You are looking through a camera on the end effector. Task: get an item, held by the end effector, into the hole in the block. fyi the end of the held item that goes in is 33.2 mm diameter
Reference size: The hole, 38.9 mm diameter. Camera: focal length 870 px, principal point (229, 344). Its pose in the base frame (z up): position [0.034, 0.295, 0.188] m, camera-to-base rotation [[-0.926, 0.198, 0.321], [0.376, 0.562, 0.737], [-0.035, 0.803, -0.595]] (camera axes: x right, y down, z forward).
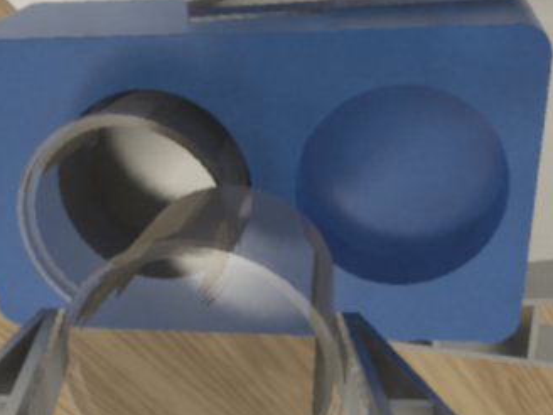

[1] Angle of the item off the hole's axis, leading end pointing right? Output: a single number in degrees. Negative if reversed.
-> 0

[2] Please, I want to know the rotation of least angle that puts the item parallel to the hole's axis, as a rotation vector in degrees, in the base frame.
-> [0, 0, 0]

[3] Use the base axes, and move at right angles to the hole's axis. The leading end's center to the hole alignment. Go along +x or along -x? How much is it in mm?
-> 27 mm -x

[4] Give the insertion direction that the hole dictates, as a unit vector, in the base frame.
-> [0.00, 0.39, -0.92]

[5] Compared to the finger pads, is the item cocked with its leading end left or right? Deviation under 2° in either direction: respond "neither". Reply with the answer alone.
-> Right

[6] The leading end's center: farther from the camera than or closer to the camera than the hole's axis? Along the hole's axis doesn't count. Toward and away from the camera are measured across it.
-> Farther

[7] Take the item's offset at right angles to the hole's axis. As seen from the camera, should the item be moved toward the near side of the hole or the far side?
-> near

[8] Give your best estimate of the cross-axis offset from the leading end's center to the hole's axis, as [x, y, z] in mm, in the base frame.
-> [-26.9, 1.8, 0.8]

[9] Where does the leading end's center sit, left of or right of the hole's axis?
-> Left

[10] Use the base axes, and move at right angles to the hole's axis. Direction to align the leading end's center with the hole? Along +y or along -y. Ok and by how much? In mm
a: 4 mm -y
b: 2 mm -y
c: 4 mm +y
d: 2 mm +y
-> d

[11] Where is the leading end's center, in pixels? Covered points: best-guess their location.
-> (235, 279)

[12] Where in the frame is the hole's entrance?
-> (399, 191)

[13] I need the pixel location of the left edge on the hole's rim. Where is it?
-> (296, 169)

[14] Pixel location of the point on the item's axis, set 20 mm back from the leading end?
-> (212, 340)

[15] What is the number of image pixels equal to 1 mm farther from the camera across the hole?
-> 5.2

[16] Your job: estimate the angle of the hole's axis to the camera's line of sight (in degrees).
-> 21

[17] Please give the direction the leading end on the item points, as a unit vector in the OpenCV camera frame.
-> [0.18, -0.52, 0.84]

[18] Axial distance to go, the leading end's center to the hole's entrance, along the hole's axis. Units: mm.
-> 26 mm

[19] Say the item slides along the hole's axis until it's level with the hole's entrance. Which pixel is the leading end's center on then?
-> (259, 217)

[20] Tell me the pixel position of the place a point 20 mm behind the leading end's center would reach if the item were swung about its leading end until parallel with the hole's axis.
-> (212, 340)
